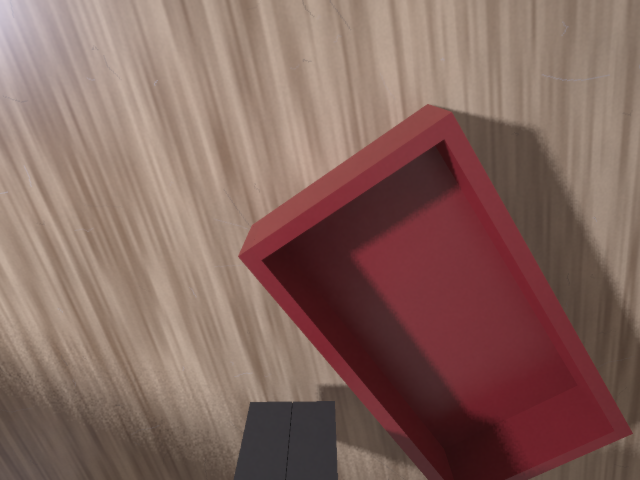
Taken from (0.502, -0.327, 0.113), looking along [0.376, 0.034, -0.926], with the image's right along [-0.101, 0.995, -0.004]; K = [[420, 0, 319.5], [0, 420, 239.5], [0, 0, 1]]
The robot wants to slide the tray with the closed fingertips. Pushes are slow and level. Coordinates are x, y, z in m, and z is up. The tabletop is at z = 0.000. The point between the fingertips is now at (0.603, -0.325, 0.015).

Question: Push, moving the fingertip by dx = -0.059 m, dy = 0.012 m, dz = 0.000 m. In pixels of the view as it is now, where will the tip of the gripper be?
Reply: (359, 253)

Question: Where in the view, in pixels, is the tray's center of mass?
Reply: (439, 323)

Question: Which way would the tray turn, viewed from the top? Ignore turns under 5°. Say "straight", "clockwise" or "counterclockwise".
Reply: clockwise
